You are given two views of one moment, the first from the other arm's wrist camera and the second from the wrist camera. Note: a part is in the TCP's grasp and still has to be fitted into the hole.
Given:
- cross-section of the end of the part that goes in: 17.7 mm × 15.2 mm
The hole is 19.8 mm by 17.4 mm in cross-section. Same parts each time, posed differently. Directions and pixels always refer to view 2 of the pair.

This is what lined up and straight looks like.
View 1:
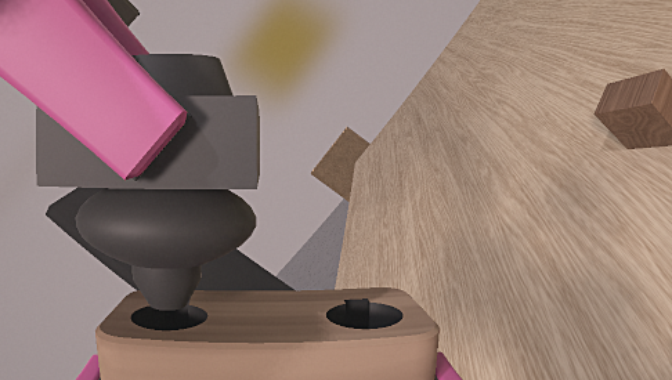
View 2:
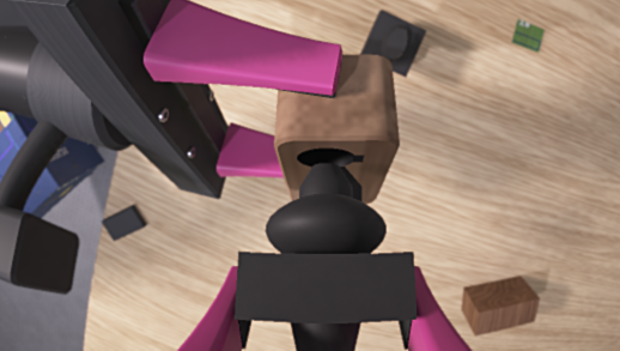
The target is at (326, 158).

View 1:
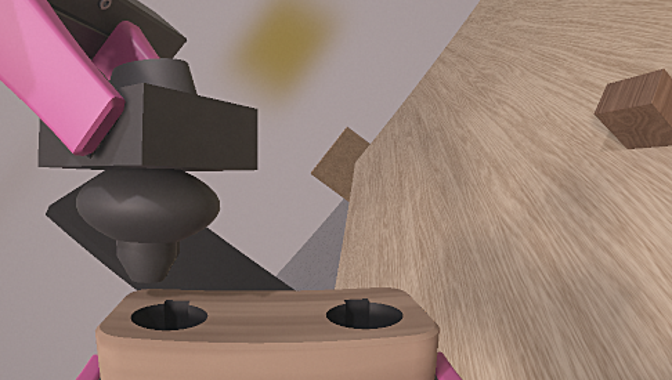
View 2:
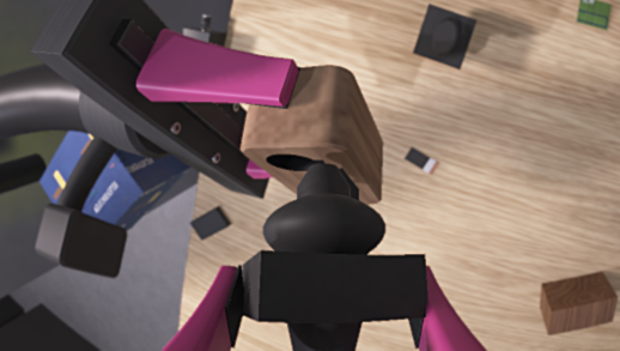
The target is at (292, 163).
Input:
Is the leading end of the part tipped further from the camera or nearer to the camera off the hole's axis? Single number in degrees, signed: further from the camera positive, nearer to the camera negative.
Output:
2
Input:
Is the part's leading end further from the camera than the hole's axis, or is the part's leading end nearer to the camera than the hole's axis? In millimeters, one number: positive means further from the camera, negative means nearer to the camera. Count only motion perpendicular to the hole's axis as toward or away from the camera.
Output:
-12.2
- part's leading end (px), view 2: (323, 168)
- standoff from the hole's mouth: 4.4 mm

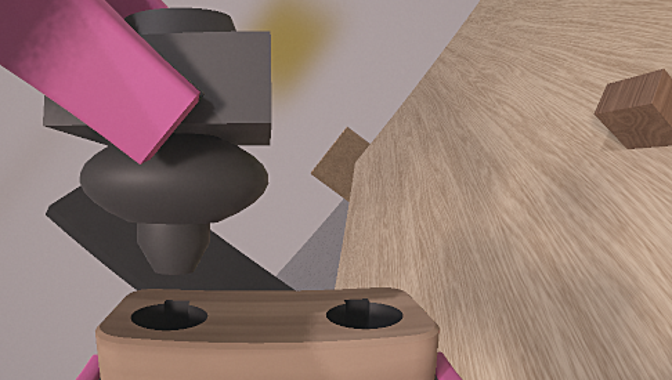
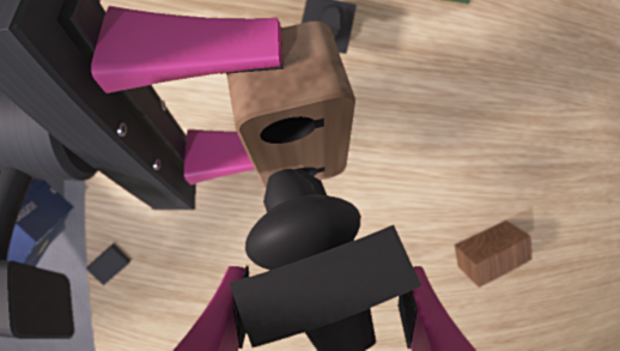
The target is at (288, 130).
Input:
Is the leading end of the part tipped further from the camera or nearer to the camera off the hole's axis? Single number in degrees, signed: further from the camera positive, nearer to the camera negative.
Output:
0
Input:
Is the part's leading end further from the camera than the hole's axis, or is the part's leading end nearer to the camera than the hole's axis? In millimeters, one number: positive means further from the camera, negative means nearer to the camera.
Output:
2.7
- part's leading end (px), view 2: (281, 175)
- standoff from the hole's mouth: 12.1 mm

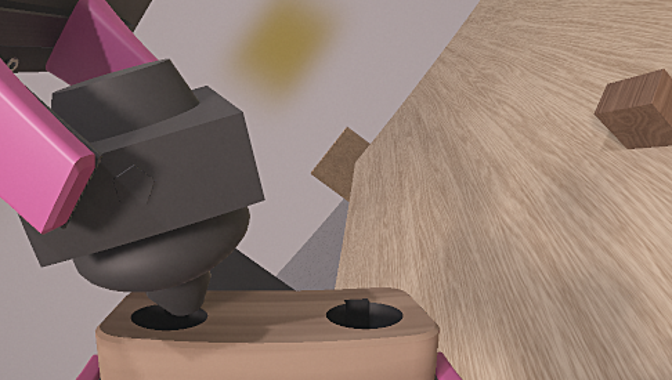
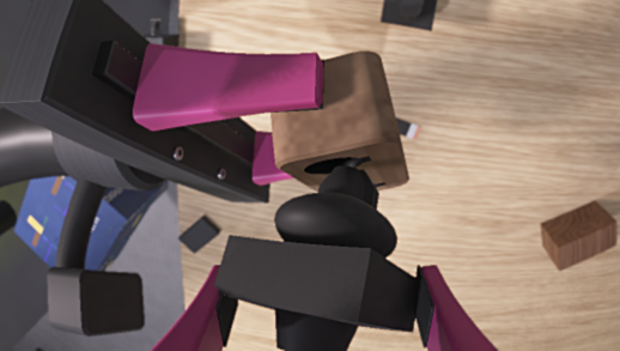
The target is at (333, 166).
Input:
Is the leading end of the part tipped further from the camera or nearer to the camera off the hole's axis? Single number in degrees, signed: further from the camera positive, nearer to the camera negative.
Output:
10
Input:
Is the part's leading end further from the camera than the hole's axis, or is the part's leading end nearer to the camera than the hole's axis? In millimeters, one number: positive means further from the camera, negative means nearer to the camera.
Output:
2.8
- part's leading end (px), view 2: (348, 171)
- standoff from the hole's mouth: 1.6 mm

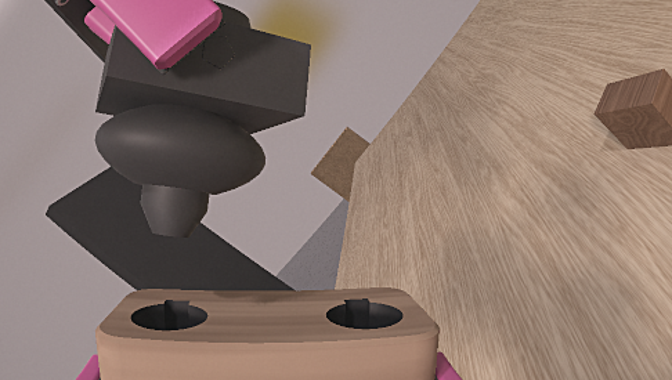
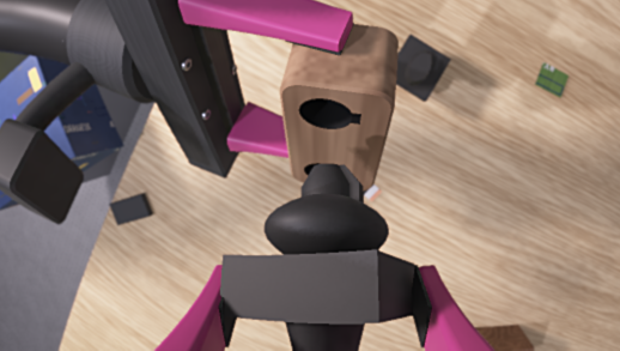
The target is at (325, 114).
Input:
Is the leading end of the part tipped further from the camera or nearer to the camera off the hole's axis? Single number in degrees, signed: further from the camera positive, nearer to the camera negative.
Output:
-6
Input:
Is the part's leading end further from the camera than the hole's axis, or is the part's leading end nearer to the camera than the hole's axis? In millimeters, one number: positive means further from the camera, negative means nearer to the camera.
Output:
0.2
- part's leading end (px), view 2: (327, 167)
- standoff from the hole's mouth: 18.1 mm
